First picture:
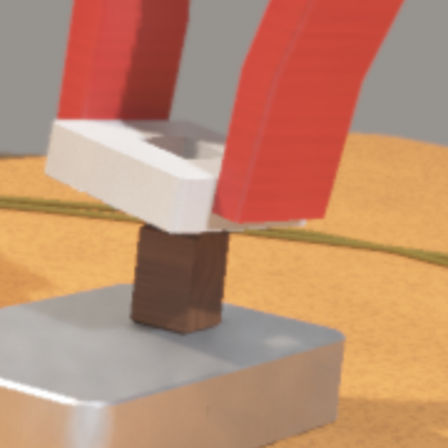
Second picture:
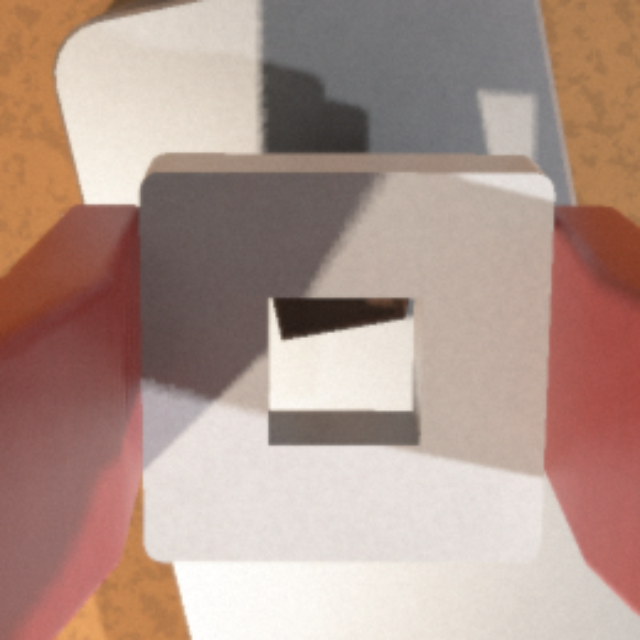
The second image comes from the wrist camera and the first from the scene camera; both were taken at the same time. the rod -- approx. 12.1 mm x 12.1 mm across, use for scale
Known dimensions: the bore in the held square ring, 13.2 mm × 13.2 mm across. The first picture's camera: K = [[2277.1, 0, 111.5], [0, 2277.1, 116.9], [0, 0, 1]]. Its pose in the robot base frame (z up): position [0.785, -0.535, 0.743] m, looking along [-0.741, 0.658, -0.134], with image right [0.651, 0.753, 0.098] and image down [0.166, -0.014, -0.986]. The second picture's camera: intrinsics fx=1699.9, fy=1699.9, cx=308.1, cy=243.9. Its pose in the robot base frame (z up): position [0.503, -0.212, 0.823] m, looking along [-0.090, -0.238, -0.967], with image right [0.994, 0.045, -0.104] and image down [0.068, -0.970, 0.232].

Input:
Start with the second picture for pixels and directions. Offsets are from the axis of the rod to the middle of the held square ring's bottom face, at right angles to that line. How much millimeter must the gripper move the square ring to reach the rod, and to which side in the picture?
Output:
3.1 mm to the left
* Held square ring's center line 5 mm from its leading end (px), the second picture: (343,357)
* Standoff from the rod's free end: 5.4 mm
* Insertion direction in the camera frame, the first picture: [-0.10, 0.99, 0.13]
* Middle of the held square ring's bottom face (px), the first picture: (174,199)
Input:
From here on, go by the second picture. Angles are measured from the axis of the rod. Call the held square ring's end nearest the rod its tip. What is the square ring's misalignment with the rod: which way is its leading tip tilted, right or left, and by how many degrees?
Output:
Left, 6 degrees
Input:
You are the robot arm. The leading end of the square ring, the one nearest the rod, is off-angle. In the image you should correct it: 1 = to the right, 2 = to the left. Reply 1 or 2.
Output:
1
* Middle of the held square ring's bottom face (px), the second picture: (341,341)
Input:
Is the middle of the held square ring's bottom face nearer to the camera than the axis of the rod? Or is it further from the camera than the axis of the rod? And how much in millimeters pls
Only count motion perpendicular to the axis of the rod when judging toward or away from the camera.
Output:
Further, 4.4 mm
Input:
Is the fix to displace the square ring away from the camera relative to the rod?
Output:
No
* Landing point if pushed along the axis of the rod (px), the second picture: (346,324)
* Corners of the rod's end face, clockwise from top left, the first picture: (145,223), (176,218), (224,228), (194,234)
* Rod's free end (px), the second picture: (329,271)
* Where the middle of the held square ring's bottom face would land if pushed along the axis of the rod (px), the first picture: (171,229)
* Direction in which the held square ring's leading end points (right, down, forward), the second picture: [-0.01, -0.22, 0.98]
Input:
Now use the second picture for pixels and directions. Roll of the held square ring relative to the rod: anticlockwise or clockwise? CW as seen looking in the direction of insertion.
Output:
Clockwise
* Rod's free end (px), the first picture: (185,226)
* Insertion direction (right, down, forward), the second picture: [0.10, -0.23, 0.97]
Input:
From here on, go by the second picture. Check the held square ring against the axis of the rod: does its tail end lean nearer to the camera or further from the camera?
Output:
Nearer
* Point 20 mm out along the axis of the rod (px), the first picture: (196,117)
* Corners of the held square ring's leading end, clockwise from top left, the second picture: (147,152), (538,154), (524,521), (152,520)
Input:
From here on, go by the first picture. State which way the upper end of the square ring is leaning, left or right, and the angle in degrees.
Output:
Right, 5 degrees
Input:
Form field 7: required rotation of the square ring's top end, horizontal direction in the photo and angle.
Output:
Left, 5°
